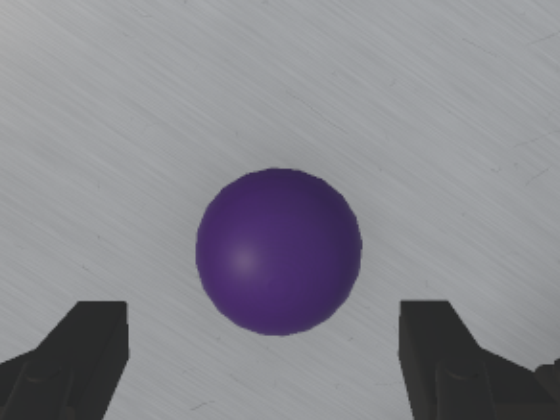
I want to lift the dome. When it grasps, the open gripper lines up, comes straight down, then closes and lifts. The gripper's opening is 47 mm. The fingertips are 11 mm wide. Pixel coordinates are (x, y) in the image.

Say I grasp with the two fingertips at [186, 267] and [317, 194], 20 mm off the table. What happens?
It slips out of the fingers as they lift.
